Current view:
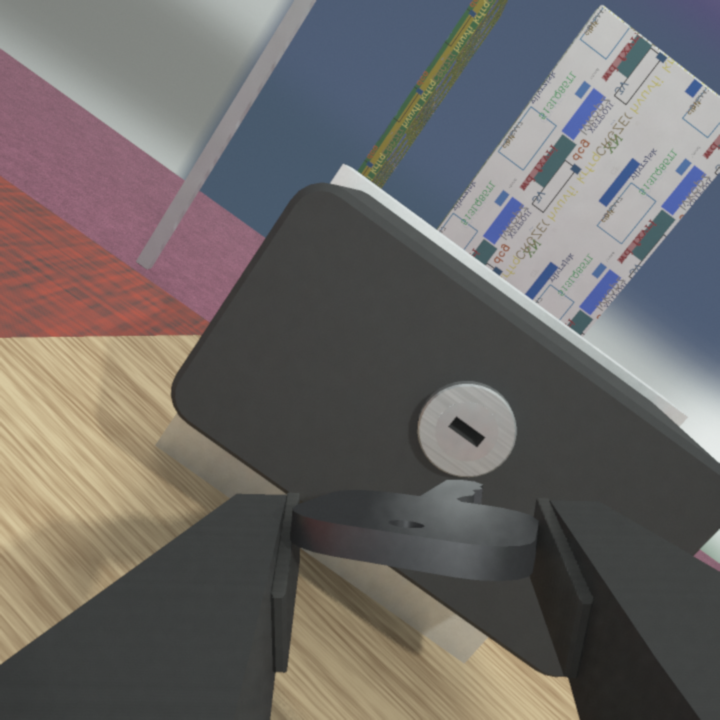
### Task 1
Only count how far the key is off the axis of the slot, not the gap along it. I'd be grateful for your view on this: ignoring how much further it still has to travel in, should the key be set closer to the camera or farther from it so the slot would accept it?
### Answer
closer

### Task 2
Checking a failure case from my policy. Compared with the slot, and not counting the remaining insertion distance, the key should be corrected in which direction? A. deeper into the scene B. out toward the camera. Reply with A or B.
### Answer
B

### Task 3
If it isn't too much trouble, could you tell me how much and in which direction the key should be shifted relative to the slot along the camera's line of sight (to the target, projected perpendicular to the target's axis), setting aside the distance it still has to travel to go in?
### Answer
3.4 mm toward the camera

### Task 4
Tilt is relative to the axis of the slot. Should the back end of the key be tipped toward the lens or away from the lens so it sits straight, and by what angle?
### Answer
Away from the lens, 18°

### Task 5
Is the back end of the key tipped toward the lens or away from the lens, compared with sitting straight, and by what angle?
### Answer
Toward the lens, 18°

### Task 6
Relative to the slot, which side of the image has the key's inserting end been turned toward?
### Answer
Right

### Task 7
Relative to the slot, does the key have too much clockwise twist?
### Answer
No.

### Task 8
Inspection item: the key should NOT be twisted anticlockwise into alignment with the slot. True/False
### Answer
True

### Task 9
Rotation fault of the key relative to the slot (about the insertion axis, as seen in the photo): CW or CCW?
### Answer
CCW

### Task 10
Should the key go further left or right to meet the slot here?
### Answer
right
